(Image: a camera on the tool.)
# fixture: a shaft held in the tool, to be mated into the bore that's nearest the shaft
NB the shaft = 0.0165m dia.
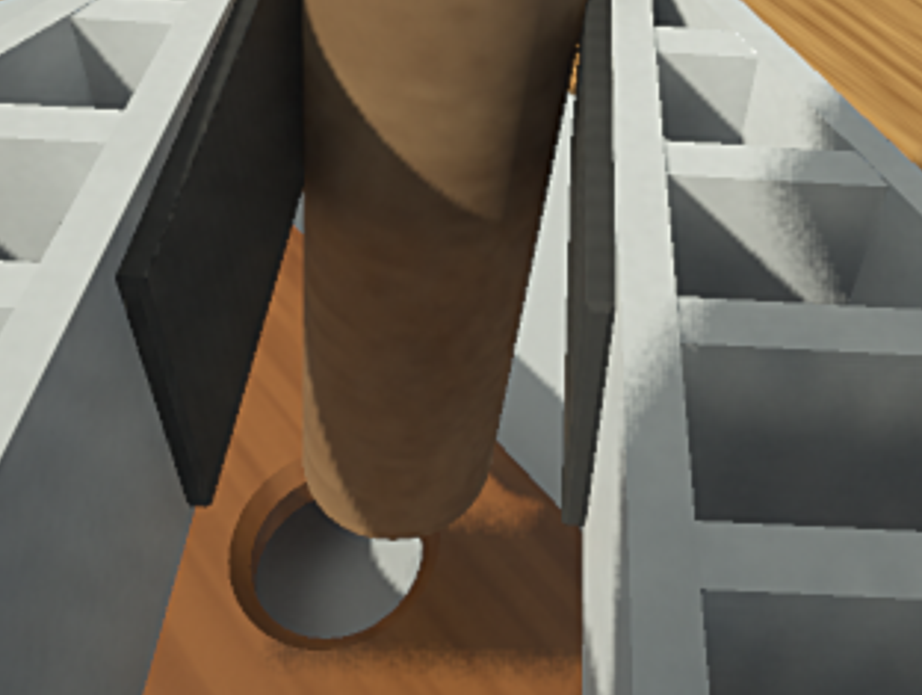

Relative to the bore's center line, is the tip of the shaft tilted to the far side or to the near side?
far side

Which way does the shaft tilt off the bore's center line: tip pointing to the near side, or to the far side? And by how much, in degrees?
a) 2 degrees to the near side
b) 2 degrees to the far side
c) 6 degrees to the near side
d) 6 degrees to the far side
b

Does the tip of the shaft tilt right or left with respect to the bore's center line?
left

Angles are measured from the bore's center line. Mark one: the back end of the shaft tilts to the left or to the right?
right

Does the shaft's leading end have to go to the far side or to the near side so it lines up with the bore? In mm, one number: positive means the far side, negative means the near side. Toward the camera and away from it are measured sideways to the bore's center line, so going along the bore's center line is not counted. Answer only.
2.0

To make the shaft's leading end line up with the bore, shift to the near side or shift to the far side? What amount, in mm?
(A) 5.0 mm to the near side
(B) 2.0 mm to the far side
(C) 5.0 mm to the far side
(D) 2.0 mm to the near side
B
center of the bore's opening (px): x=335, y=541
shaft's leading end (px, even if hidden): x=397, y=460
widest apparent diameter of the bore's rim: 181 px
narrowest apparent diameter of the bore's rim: 157 px
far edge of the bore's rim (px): x=328, y=464
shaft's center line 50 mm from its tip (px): x=443, y=22
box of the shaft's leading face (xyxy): [326, 399, 467, 528]
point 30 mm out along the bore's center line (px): x=307, y=359
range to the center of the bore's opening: 11.9 cm
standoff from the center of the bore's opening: 15.7 mm
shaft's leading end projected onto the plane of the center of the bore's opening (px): x=404, y=546
